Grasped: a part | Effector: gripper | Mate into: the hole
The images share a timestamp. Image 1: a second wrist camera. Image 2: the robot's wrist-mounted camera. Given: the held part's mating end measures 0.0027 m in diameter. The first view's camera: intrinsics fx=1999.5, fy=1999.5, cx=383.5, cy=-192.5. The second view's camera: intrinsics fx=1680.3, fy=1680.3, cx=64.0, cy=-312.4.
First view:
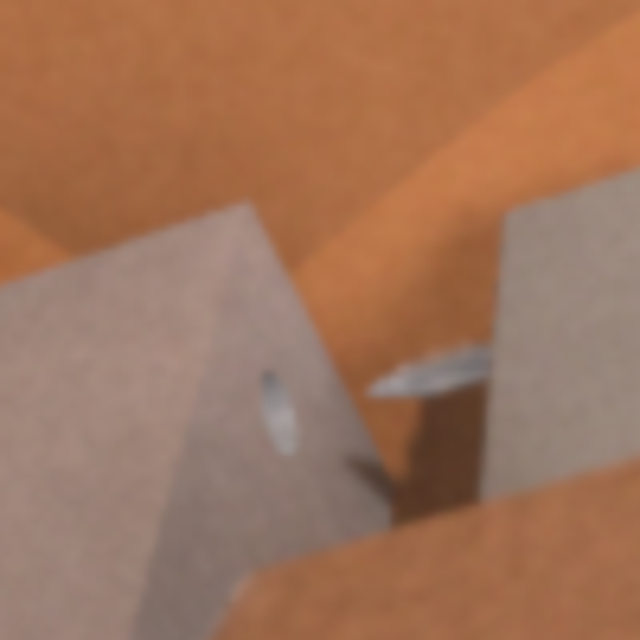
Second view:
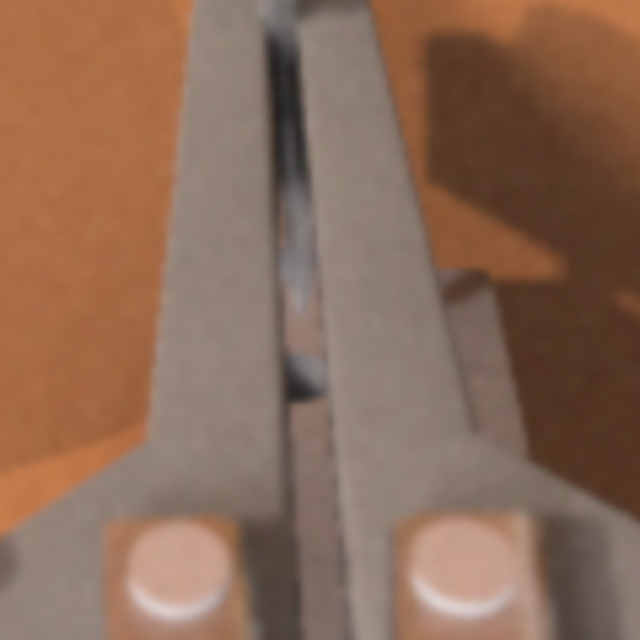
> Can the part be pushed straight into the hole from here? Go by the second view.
Yes. It's lined up and straight, so slide it straight in.
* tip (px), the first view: x=368, y=392
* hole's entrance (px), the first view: x=279, y=413
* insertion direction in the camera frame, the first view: [-0.91, 0.35, 0.21]
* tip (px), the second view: x=302, y=314
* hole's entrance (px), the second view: x=298, y=377
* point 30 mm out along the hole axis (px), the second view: x=275, y=51
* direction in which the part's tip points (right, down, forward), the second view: [0.11, 0.93, 0.34]
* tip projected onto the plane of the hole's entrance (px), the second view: x=306, y=376
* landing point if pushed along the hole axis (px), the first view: x=283, y=419

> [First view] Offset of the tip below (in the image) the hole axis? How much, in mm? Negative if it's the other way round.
+0.4

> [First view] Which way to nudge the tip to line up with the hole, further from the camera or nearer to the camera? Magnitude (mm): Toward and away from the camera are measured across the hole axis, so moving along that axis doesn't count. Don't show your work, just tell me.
0.5 mm nearer
